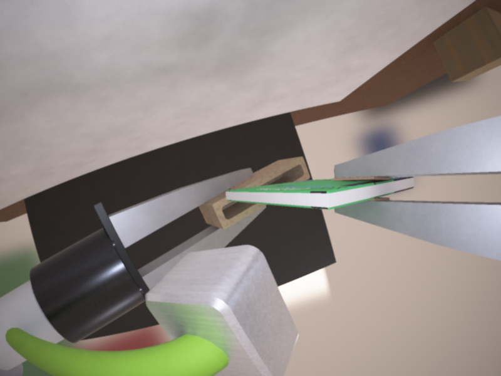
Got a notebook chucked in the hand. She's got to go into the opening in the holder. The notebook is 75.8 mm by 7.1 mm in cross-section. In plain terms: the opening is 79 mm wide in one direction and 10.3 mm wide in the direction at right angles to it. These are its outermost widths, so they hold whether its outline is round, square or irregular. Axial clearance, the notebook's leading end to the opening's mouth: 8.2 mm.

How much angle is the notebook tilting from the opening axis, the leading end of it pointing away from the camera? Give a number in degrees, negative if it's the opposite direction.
0
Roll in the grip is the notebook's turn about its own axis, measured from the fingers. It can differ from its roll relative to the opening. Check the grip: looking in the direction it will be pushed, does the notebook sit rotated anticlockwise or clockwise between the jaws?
It sits rotated anticlockwise between the jaws.
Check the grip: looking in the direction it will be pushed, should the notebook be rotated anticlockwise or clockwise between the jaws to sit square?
It should be rotated clockwise between the jaws.
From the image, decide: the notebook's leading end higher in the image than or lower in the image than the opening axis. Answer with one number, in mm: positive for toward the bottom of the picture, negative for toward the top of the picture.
0
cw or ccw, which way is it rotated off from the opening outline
cw
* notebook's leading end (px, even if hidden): [273, 189]
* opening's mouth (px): [267, 189]
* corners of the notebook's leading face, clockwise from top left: [226, 191], [310, 181], [311, 187], [227, 199]
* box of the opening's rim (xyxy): [220, 163, 304, 220]
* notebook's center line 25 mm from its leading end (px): [295, 189]
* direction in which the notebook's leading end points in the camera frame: [-0.49, 0.00, 0.87]
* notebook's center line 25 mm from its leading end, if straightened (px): [295, 189]
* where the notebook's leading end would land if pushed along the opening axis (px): [267, 189]
